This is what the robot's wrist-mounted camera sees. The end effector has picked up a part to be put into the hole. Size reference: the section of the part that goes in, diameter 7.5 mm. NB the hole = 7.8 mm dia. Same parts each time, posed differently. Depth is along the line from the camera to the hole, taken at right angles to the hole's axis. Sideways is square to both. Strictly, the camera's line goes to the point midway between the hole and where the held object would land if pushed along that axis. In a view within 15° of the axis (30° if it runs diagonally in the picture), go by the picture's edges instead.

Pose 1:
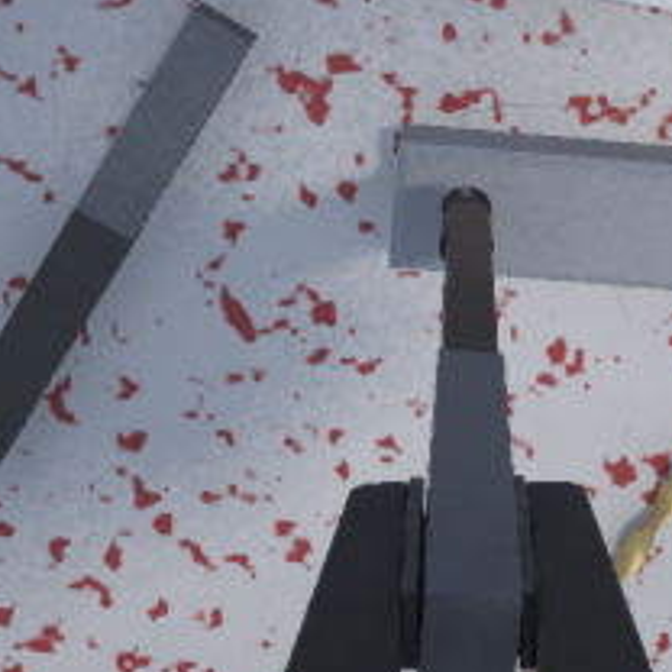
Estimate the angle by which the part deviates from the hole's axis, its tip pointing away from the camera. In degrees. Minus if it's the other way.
0
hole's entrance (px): (466, 211)
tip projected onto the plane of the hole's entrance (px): (466, 211)
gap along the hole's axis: 3.5 mm

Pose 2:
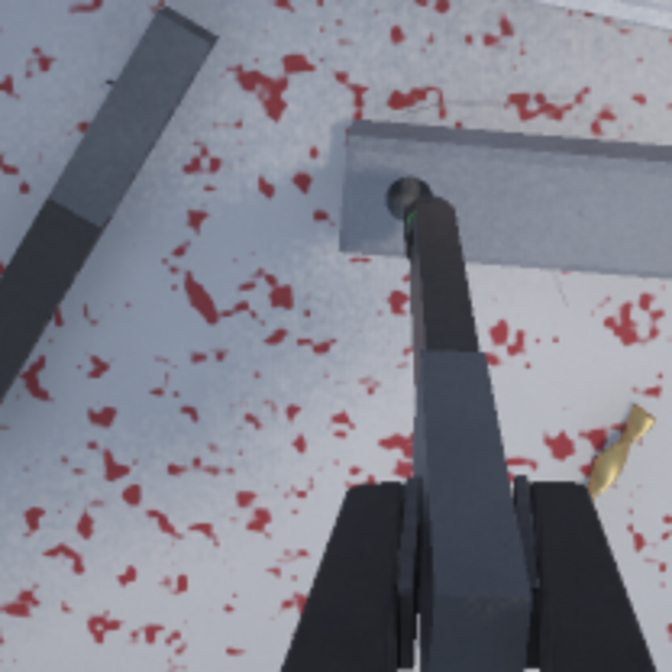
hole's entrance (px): (409, 199)
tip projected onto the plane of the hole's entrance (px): (432, 184)
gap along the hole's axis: 17.0 mm

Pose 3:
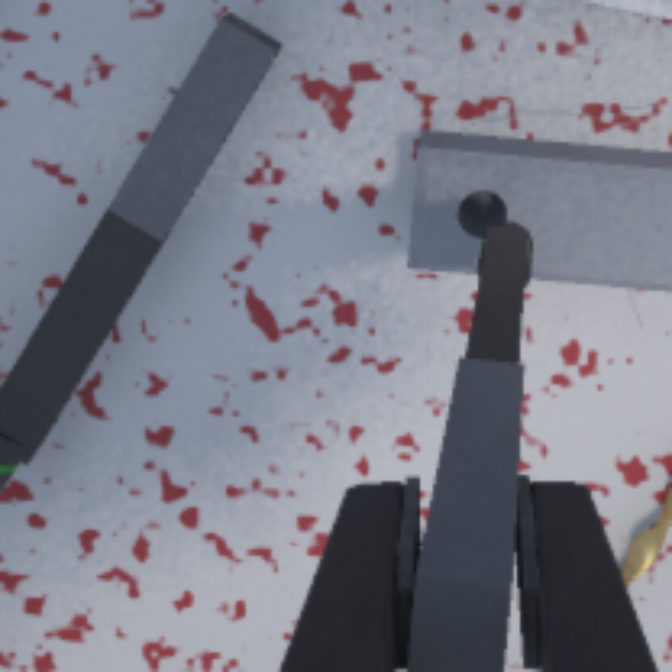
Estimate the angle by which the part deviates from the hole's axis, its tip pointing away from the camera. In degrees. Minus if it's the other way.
2
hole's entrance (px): (482, 214)
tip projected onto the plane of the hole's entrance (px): (506, 224)
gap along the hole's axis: 9.7 mm

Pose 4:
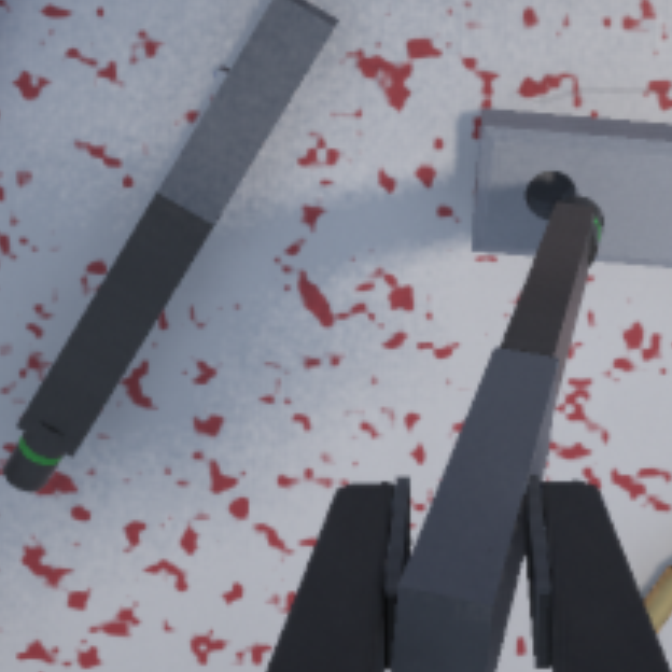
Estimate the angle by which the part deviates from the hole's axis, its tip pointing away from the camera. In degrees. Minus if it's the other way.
3
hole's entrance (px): (551, 195)
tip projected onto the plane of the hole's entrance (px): (574, 208)
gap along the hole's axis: 5.3 mm

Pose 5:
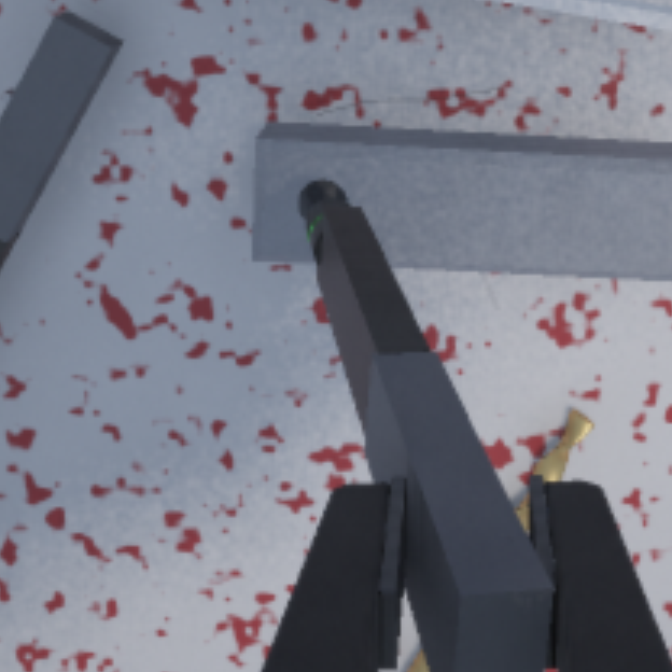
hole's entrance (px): (322, 203)
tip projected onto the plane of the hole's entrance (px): (339, 197)
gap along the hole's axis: 11.9 mm

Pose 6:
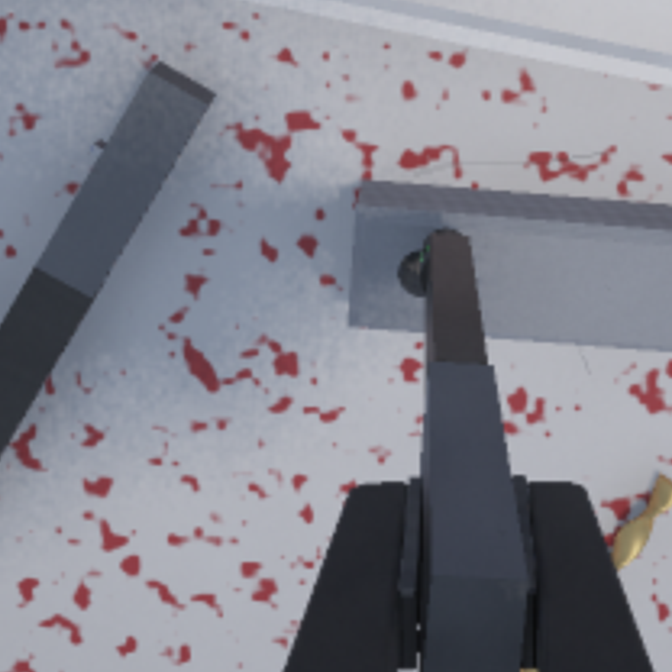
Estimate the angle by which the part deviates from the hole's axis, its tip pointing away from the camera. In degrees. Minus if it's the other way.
7
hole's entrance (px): (423, 273)
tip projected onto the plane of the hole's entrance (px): (446, 245)
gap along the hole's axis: 2.8 mm

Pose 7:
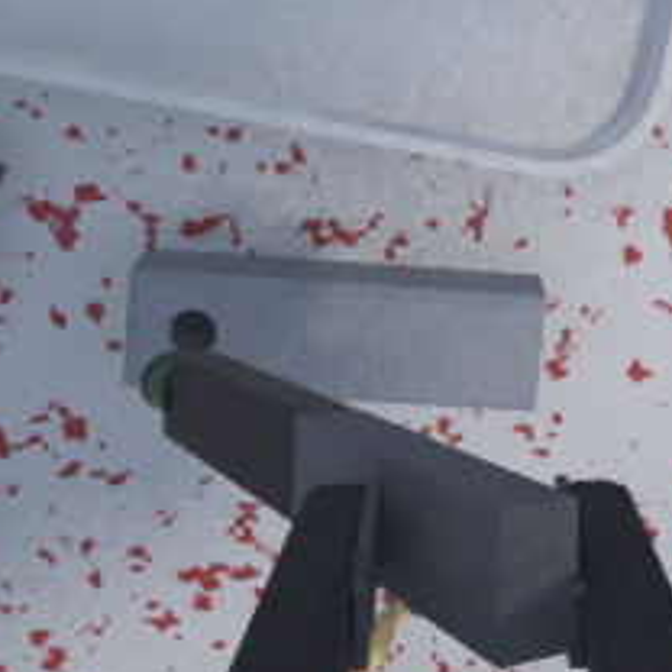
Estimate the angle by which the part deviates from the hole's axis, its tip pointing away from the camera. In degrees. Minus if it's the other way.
25
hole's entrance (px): (192, 332)
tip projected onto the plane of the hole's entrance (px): (204, 310)
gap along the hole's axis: 27.5 mm

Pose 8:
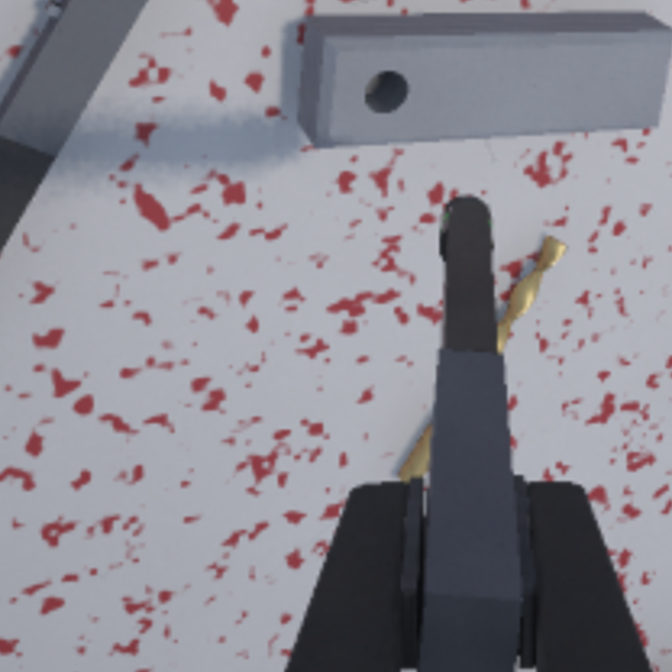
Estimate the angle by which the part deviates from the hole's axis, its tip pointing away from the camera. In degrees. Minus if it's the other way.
23
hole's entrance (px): (386, 92)
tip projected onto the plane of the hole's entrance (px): (396, 132)
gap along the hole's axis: 30.9 mm
